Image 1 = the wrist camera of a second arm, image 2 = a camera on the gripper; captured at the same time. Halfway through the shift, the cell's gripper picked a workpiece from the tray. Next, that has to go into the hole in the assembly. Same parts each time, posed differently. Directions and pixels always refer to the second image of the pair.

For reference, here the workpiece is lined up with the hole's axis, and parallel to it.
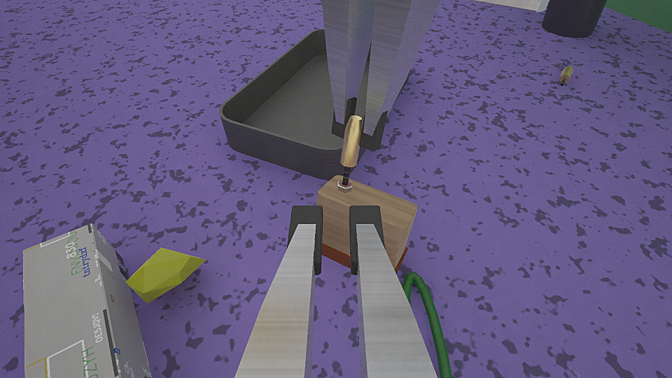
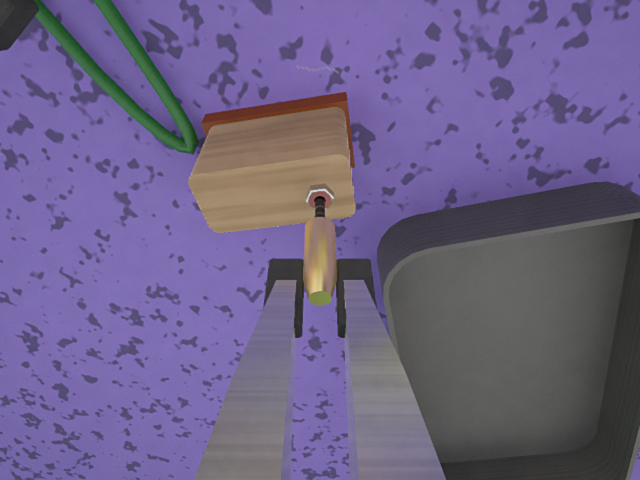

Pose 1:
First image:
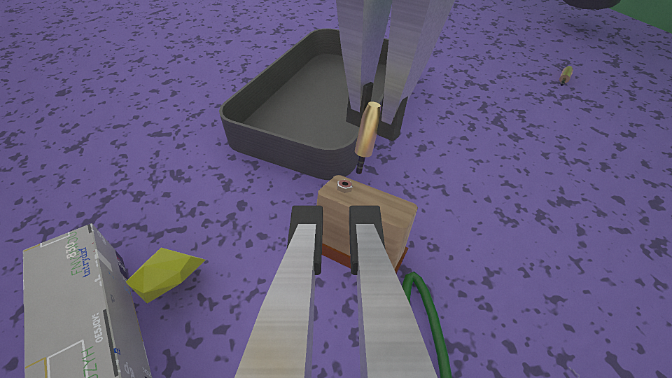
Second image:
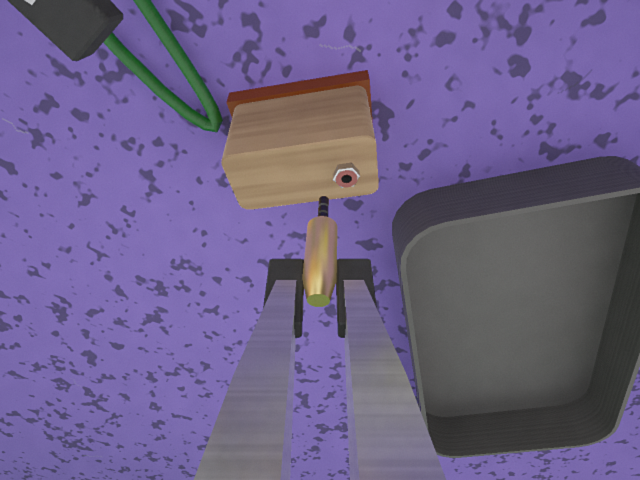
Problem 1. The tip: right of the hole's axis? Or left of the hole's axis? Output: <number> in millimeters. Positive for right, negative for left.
-9
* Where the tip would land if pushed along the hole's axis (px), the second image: [323, 175]

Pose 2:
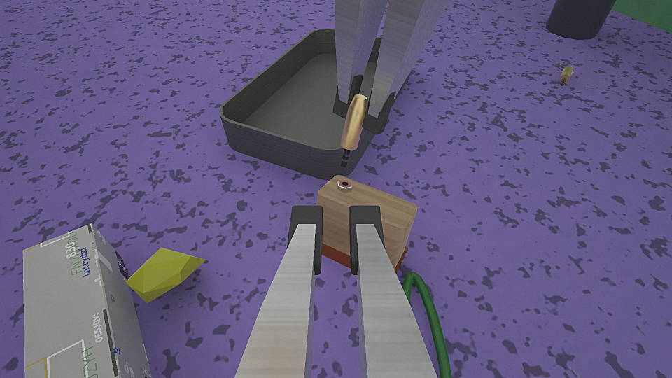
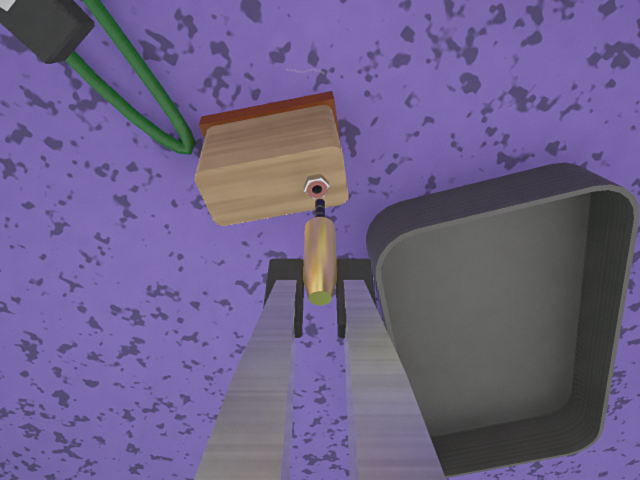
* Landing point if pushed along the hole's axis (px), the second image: [316, 178]

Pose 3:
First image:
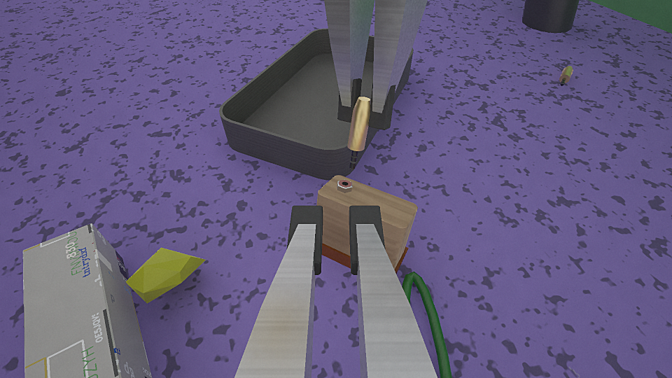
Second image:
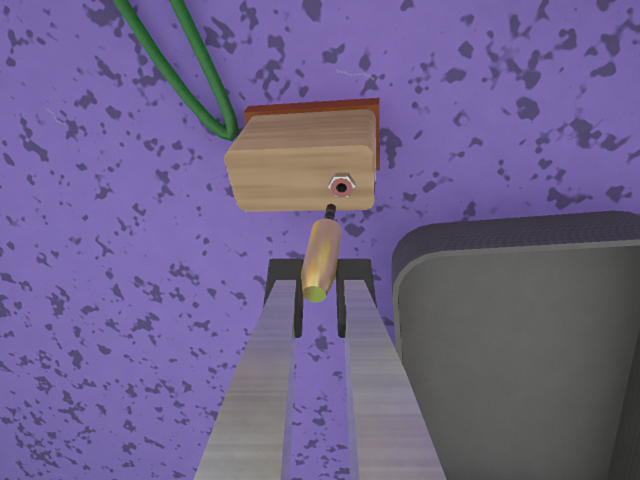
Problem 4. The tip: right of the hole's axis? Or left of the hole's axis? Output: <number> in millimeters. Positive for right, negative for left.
-2
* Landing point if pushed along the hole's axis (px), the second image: [334, 189]
